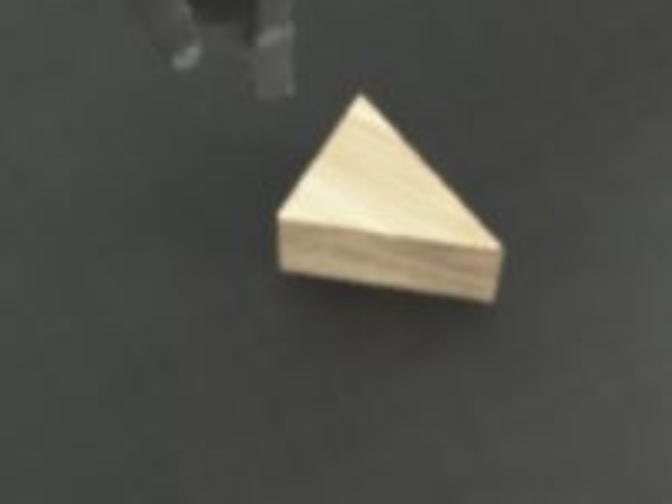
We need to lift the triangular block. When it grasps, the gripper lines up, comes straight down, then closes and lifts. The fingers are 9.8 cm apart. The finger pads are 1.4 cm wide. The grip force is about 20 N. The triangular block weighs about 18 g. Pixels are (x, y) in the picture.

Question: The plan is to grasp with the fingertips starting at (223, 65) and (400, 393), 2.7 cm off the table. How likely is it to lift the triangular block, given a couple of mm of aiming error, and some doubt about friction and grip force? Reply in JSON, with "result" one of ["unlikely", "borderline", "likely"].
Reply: {"result": "borderline"}
